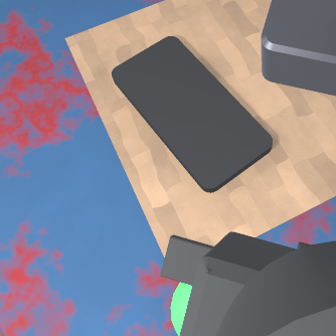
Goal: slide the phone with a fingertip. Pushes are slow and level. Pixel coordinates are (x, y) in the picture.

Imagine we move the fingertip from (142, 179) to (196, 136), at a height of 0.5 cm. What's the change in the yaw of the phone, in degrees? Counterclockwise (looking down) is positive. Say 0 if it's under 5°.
16
